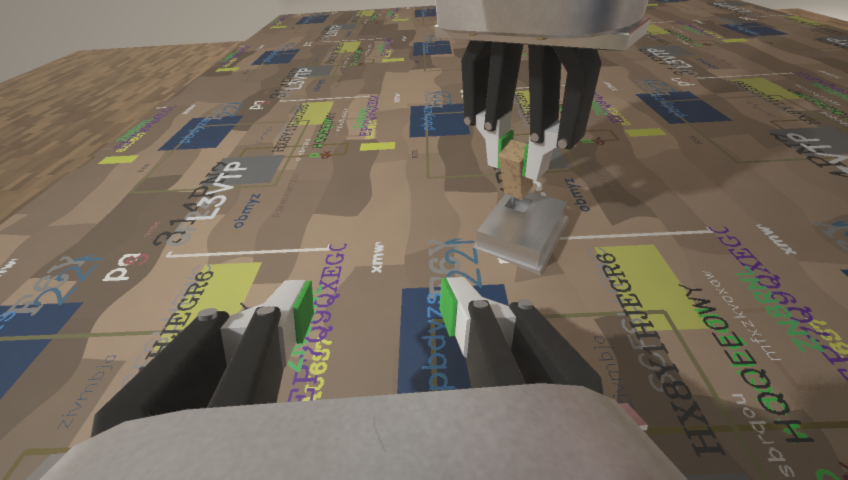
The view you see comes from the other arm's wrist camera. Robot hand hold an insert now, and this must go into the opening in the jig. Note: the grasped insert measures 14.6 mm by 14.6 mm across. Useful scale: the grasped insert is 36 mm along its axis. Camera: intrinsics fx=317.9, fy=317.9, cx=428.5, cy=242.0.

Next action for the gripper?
Tilt the insert's tail end 6° to the right and 17° away from the viewer, pivoting on its tip. Twist it 8° anticlockwise, as seen from its tail end. Move the insert 1 mm to the right and 3 mm toward the viewer. Then guide it straight in.

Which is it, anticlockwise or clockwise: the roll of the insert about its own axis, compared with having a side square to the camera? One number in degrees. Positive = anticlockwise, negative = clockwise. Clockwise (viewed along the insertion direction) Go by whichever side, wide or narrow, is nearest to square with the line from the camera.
-34
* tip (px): [518, 189]
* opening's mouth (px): [518, 203]
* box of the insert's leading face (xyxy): [503, 178, 533, 200]
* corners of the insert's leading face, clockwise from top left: [514, 178], [533, 185], [522, 200], [503, 193]
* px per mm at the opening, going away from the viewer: 0.9
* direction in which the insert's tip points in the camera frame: [0.28, 0.50, 0.82]
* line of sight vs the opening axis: 53°
